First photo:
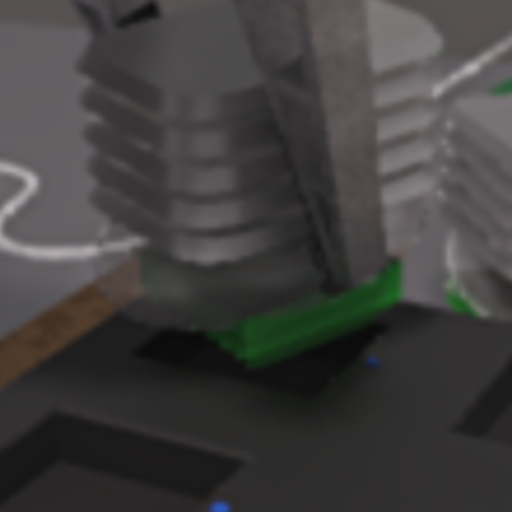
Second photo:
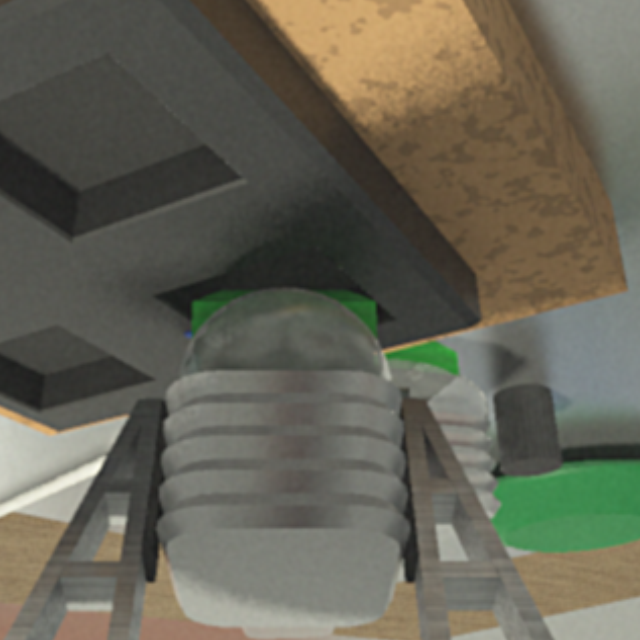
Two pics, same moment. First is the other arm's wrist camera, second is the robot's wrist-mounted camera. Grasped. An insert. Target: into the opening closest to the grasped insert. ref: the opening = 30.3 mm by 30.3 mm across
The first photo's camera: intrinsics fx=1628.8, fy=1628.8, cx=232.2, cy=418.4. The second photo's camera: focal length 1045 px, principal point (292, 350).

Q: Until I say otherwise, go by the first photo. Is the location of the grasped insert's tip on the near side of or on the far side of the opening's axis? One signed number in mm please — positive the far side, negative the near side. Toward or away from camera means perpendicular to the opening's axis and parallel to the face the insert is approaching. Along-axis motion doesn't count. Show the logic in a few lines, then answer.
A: The first photo: tip at (270, 322), opening at (263, 339)
The second photo: tip at (285, 323), opening at (278, 308)
Let g be the gap along the axis, d the offset away from the first photo's camera, and s the offset to the right in the first photo
s ≈ 1.0 mm
In the first photo it looks 2.7 mm out along the axis: 0.91 g + 0.4 d = 2.7
In the second photo it looks 1.0 mm across the axis (right is positive): 0.8 d - 0.6 s = 1.0
Solving: g = 2.1 mm, d = 2.0 mm
=> +2.0
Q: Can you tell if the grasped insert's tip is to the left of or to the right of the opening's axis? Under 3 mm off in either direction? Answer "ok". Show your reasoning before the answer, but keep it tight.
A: Tip at (270, 322), opening at (263, 339)
Gap along the axis ≈ 2.1 mm
Pushed straight in, it lands at (270, 334)
Its miss has a component of 6.4 px right
Scale that way ≈ 6.33 px/mm
Offset = 6.4 / 6.33 = 1.0 mm
=> ok
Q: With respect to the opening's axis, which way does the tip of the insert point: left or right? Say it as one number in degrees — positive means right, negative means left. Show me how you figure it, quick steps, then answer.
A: Tip at (270, 322)
30 mm back along its center line: (262, 144)
If it were straight, that would be at (278, 137)
The difference has a component of 15.6 px left
At about 6.72 px/mm, that's 15.6 / 6.72 = 2.3 mm
Its rear end leans asin(2.3 / 30) = 4° that way, so its tip points right
=> +4
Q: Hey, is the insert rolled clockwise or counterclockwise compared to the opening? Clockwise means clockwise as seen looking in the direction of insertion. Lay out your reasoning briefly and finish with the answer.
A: Across its tip, its midline runs from (217, 342) to (322, 302)
Matched to the opening, that would run from (242, 352) to (297, 293)
So it's rolled about 29° clockwise
=> clockwise
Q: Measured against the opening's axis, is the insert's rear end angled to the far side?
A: no
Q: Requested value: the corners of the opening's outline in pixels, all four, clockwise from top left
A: (132, 353), (221, 289), (389, 325), (312, 396)
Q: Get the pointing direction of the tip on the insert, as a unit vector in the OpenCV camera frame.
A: [0.05, 0.84, 0.53]
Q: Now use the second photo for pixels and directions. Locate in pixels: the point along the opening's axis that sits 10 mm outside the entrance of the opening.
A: (280, 360)
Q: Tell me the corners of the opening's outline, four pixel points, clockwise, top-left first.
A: (155, 296), (314, 247), (393, 319), (248, 357)
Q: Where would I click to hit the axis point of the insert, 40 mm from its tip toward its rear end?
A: (284, 541)
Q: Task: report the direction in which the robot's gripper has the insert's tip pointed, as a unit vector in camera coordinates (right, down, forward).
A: [0.00, -0.85, 0.52]
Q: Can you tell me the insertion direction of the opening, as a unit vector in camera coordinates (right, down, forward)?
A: [-0.03, -0.91, 0.41]
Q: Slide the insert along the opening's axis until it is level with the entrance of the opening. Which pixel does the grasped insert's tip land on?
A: (284, 313)
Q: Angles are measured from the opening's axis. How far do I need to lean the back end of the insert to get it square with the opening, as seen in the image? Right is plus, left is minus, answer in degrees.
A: 2°
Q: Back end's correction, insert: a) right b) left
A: a
